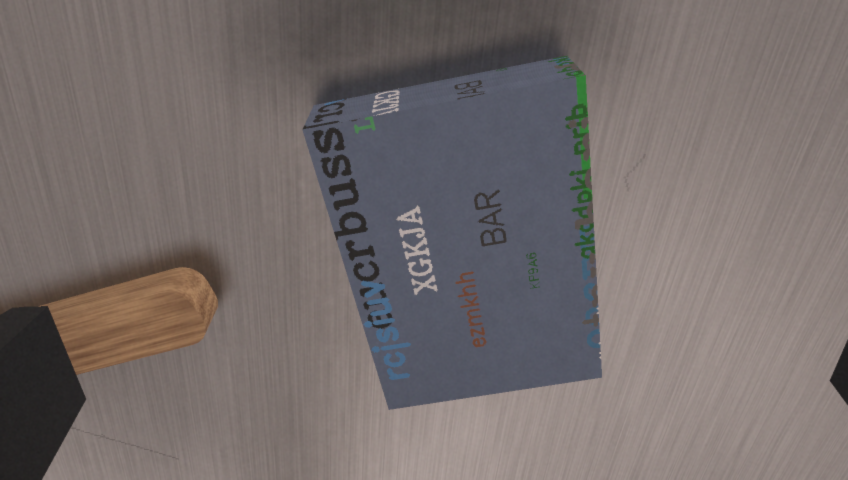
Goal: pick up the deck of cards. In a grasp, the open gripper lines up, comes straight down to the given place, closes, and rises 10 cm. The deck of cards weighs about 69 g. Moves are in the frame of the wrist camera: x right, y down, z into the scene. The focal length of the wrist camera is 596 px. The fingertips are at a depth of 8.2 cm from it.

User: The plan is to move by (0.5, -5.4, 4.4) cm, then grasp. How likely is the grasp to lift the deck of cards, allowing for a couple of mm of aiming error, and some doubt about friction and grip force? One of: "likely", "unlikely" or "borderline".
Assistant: unlikely

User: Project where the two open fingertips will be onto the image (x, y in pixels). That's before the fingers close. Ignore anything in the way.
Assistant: (218, 59) and (726, 48)

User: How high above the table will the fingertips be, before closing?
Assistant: 1.1 cm

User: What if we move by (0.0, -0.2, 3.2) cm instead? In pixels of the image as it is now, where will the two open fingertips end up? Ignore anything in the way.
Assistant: (169, 314) and (729, 300)
